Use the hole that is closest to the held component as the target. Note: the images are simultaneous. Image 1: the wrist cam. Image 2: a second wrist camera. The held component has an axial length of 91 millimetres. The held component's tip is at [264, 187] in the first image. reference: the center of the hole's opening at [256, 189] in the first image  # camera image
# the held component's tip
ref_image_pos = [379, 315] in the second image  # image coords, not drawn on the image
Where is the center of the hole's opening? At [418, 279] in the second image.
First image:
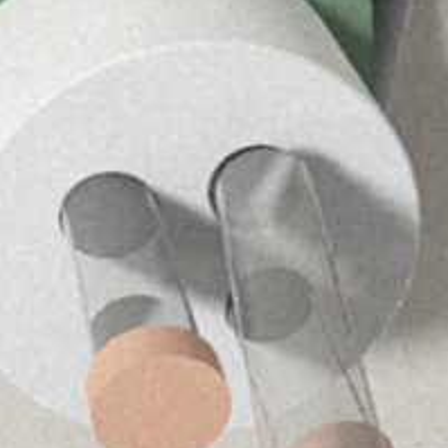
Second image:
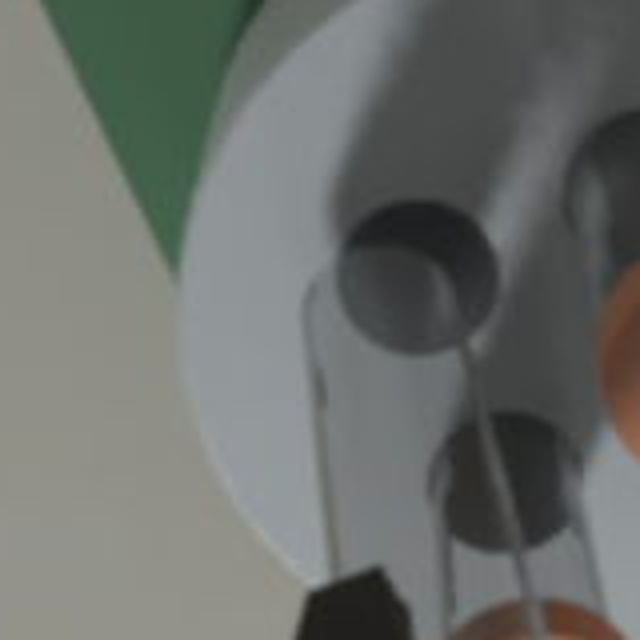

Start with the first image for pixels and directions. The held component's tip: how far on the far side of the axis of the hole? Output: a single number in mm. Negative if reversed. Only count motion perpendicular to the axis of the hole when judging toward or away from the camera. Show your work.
The first image: tip at [264, 187], hole at [256, 189]
The second image: tip at [379, 315], hole at [418, 279]
Let g be the gap along the axis, d the offset away from the first image's camera, and s the offset to the right in the first image
s ≈ 1.3 mm
In the first image it looks 0.3 mm out along the axis: 0.53 g + 0.85 d = 0.3
In the second image it looks 3.2 mm out along the axis: 0.32 g - 0.53 d - 0.79 s = 3.2
Solving: g = 6.8 mm, d = -3.9 mm
Answer: -3.9
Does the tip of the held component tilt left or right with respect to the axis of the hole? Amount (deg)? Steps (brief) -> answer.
Tip at [264, 187]
50 mm back along its center line: [310, 395]
If it were straight, that would be at [351, 377]
The difference has a component of 44.6 px left
At about 7.75 px/mm, that's 44.6 / 7.75 = 5.8 mm
Its rear end leans asin(5.8 / 50) = 7° that way, so its tip points right
Answer: 7° right
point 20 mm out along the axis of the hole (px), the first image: [285, 253]
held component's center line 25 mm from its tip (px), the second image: [402, 437]
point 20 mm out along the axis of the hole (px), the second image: [422, 350]
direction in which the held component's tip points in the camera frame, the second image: [-0.13, -0.52, 0.85]
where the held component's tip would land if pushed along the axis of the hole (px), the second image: [379, 292]
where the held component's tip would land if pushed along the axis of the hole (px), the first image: [254, 167]
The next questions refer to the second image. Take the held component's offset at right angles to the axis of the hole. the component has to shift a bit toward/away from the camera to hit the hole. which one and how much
toward, 1.2 mm
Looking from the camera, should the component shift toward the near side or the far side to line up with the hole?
Near side
